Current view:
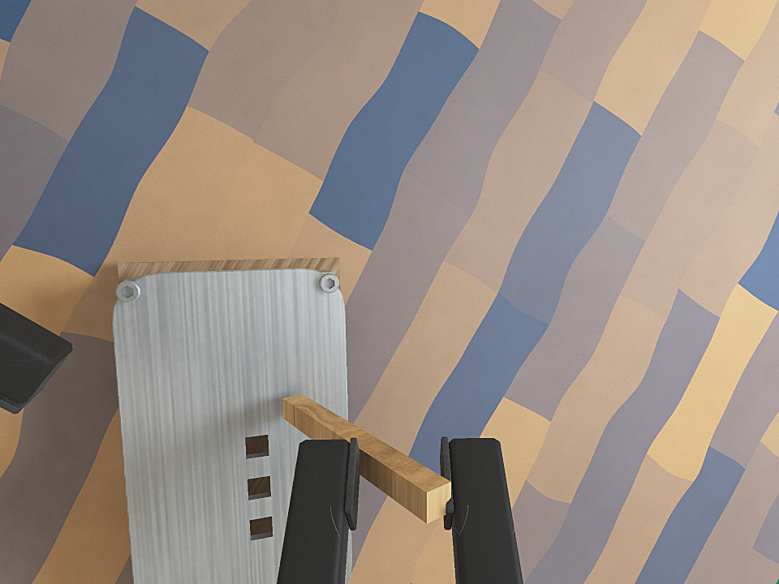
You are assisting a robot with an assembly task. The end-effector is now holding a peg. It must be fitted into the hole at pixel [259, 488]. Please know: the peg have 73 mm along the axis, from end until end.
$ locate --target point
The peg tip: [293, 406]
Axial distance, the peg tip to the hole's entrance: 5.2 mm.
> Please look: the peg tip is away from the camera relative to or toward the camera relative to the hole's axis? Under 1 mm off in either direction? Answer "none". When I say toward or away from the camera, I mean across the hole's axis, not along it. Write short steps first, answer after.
Leading end at [293, 406], hole at [259, 488]
Gap along the axis ≈ 5.2 mm
Pushed straight in, it lands at [291, 401]
Its miss has a component of 78.4 px toward the camera
Scale that way ≈ 2.74 px/mm
Offset = 78.4 / 2.74 = 28.6 mm
Answer: Toward
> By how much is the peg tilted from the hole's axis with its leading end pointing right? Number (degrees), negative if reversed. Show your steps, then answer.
Leading end at [293, 406]
50 mm back along its center line: [377, 462]
If it were straight, that would be at [311, 475]
The difference has a component of 69.7 px right
At about 4.11 px/mm, that's 69.7 / 4.11 = 17.0 mm
Its rear end leans asin(17.0 / 50) = 20° that way, so its leading end points left
Answer: -20
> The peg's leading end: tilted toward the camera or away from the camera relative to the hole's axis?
Toward
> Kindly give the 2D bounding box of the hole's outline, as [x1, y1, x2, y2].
[247, 475, 271, 500]
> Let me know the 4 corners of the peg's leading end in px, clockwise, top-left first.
[282, 398], [302, 394], [303, 413], [283, 418]
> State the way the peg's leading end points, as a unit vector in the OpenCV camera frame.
[-0.60, -0.09, 0.79]
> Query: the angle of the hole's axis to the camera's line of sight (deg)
27
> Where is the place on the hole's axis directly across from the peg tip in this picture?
[259, 495]
